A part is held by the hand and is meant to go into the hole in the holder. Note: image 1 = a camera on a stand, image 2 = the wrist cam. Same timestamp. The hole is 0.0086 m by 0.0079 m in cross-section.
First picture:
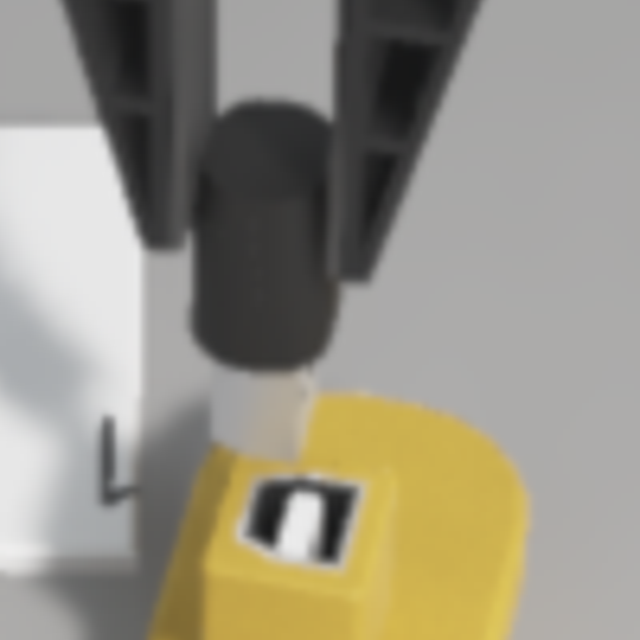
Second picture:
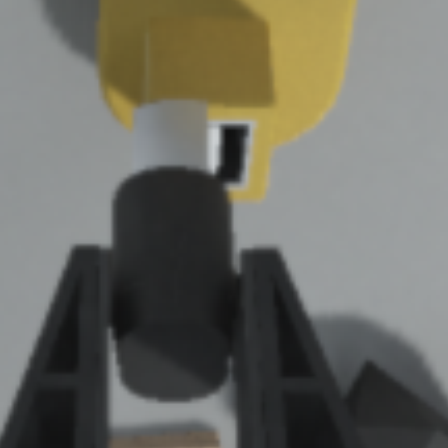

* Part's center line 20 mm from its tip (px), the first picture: [267, 247]
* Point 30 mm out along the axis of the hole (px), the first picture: [309, 251]
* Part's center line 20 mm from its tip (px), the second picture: [172, 272]
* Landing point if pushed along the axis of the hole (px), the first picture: [261, 451]
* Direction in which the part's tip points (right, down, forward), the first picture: [0.01, 0.78, 0.63]
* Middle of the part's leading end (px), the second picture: [169, 128]
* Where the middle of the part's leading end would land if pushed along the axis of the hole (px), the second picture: [168, 107]
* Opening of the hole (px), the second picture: [208, 154]
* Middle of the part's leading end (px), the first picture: [262, 423]
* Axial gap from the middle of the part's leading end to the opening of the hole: 3.3 mm
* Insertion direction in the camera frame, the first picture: [0.01, 0.78, 0.62]
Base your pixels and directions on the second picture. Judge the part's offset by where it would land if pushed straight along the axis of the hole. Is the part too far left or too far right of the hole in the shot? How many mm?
Left, 3.9 mm
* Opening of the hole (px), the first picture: [299, 518]
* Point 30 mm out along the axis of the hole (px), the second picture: [218, 372]
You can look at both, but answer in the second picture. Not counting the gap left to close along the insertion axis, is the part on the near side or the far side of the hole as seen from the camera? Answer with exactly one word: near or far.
near
